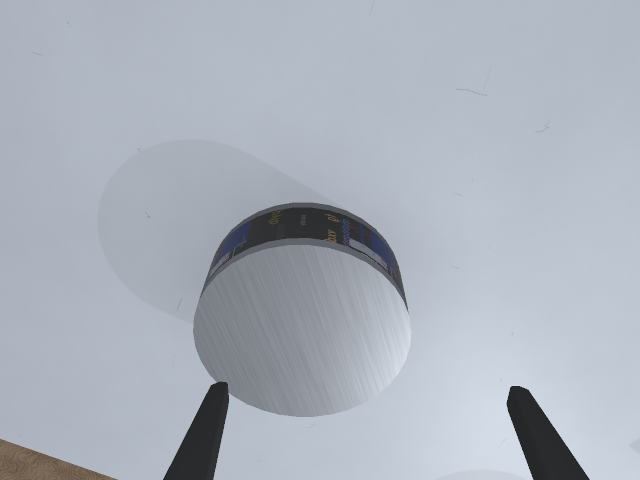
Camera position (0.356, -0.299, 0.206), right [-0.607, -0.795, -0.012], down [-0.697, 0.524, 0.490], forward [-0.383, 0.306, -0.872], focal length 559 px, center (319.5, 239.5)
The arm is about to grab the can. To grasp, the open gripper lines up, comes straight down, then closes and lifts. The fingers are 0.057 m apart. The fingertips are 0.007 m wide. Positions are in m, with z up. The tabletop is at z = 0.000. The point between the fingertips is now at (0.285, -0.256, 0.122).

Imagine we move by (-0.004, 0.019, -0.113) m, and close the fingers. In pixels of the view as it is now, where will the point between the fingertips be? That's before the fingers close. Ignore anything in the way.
(315, 211)

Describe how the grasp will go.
A finger catches its edge, and pushes it aside.

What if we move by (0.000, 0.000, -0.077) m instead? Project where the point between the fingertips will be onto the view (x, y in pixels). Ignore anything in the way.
(353, 219)

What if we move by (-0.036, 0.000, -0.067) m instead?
(417, 310)
